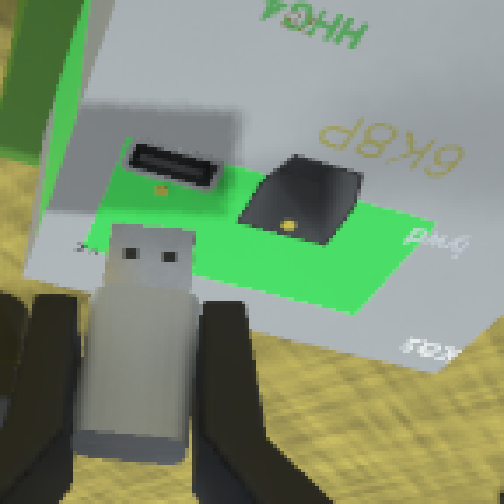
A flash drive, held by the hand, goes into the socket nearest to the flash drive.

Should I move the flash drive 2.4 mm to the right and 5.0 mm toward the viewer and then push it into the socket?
Not yet. Tilt the flash drive's rear end 2° to the right, pivoting on its leading end. Roll it 16° clockwise, as seen from its rear end. Then make that move, and guide it straight in.
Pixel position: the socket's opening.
(173, 165)
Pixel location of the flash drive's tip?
(153, 235)
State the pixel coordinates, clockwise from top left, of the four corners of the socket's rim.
(137, 141), (220, 164), (207, 187), (127, 165)
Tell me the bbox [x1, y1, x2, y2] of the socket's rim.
[127, 141, 220, 187]
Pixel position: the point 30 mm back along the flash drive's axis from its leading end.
(132, 415)
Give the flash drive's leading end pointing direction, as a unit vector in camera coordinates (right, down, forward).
[0.10, -0.85, 0.51]
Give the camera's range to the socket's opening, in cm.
13.6 cm
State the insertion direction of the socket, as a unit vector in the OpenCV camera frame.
[0.05, -0.86, 0.50]
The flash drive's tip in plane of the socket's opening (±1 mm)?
No
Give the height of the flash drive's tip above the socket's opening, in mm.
8.8 mm
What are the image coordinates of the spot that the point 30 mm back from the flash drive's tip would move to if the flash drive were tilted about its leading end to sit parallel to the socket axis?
(142, 417)
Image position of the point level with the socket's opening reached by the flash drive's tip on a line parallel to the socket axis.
(155, 189)
